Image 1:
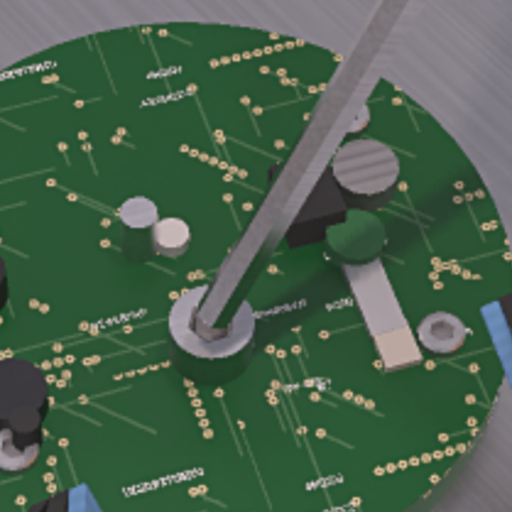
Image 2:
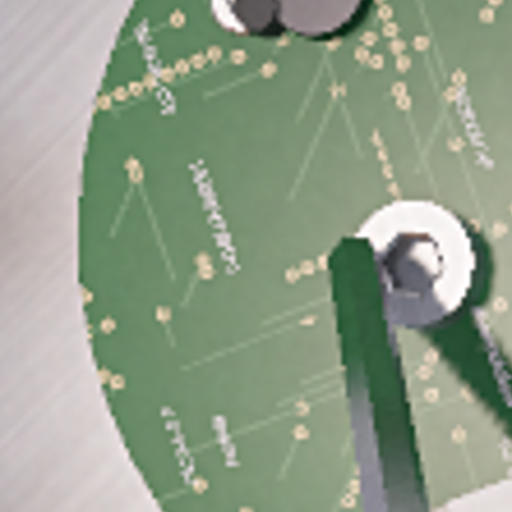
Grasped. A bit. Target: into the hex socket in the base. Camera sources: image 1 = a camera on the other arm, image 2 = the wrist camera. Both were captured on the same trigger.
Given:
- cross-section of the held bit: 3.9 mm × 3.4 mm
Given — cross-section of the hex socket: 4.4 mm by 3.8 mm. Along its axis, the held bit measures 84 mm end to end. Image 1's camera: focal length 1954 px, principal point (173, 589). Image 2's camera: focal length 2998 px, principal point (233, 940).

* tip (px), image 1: (212, 316)
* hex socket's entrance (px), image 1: (211, 321)
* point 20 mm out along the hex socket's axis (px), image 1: (216, 208)
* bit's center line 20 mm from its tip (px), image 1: (299, 171)
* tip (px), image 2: (354, 259)
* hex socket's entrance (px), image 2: (410, 264)
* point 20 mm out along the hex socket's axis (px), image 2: (349, 240)
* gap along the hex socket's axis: 5.5 mm
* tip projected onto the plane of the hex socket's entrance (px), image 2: (371, 265)
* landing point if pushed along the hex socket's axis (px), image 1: (210, 345)
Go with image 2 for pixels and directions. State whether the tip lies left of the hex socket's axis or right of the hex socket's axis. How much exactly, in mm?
2.9 mm left
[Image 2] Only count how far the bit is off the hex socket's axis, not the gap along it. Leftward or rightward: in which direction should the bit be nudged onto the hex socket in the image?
Rightward
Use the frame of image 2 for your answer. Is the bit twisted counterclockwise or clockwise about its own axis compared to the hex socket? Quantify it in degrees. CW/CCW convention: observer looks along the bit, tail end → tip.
3 degrees counterclockwise
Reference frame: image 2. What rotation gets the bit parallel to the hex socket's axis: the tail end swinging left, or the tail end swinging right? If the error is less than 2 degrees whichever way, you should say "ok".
left
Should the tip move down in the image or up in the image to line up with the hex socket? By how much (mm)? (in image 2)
0.0 mm
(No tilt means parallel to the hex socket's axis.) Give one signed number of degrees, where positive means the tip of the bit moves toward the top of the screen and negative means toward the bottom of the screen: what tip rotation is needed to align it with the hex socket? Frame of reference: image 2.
-22
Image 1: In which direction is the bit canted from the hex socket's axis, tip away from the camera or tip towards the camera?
towards
